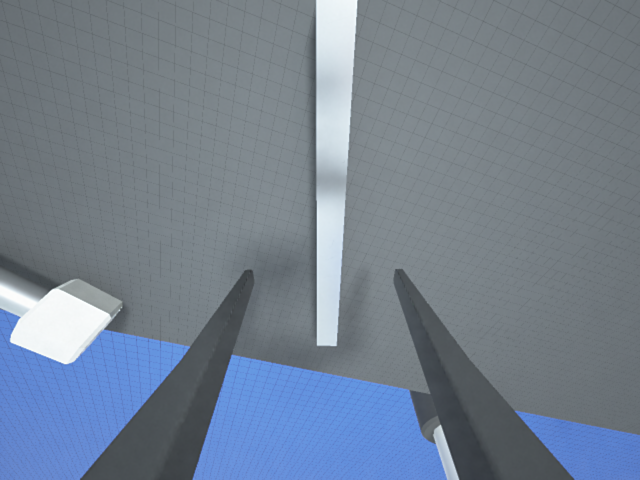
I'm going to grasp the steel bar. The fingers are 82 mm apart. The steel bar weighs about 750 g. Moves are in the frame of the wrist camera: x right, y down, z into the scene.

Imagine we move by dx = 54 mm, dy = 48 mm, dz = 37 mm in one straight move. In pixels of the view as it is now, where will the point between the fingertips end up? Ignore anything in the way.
(396, 334)

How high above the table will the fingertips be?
44 mm

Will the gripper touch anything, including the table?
No.
